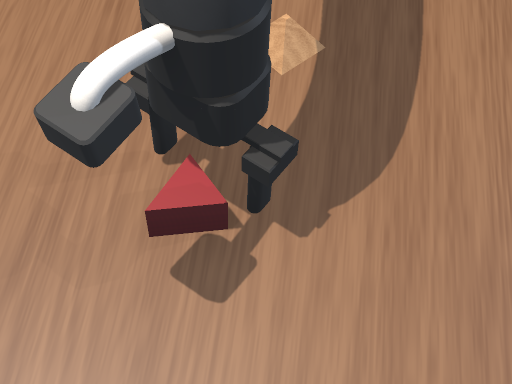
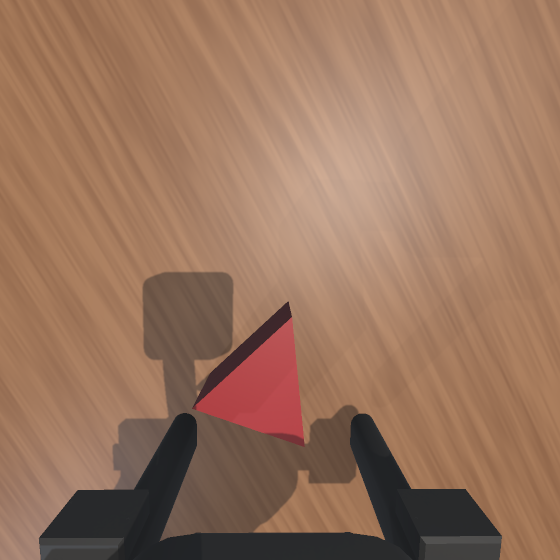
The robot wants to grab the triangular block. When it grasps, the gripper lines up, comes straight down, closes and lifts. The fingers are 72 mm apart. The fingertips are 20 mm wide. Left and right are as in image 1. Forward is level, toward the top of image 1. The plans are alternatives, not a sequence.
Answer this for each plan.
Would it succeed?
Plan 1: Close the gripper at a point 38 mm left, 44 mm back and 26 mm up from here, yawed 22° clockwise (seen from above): No.
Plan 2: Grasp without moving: No.
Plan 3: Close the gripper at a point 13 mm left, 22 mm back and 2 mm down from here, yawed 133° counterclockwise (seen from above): Yes.
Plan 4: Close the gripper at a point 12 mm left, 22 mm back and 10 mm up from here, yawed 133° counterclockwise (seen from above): Yes.
